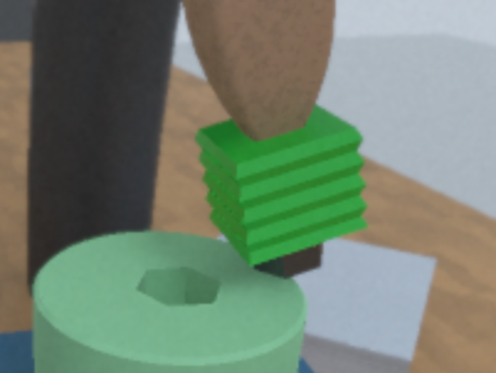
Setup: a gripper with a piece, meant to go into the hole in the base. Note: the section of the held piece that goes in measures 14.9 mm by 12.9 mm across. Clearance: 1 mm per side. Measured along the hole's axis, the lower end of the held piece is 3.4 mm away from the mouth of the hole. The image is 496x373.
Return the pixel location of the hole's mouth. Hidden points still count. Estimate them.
[179, 285]
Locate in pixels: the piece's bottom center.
[289, 258]
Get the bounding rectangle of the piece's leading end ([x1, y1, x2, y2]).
[256, 241, 322, 278]
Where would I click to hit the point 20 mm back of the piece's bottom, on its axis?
[277, 166]
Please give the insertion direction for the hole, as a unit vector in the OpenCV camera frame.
[-0.04, 0.90, 0.44]
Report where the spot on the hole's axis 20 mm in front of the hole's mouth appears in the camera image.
[187, 186]
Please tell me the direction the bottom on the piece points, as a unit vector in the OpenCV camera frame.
[0.22, 0.84, 0.50]
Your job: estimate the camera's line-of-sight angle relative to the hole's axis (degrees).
62.4
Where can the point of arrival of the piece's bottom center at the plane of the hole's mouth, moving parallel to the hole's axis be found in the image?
[286, 274]
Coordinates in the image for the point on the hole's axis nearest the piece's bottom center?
[180, 269]
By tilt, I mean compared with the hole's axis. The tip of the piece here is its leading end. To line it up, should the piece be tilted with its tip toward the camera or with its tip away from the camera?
Tilt it 7.4° with its tip toward the camera.
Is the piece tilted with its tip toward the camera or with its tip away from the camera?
It's tilted 7.4° with its tip away from the camera.
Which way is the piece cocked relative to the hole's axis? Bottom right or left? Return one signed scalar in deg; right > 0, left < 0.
13.7
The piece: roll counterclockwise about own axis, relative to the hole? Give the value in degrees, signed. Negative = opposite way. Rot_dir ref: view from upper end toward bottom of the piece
-0.9
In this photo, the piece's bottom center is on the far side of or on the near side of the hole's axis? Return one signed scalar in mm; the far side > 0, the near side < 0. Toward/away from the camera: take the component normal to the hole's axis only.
10.5
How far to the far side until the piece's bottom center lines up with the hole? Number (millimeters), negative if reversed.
-10.5
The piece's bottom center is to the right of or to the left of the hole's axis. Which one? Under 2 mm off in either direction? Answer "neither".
right
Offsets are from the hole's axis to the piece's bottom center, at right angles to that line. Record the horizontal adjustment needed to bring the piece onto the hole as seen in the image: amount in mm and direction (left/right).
20.1 mm left
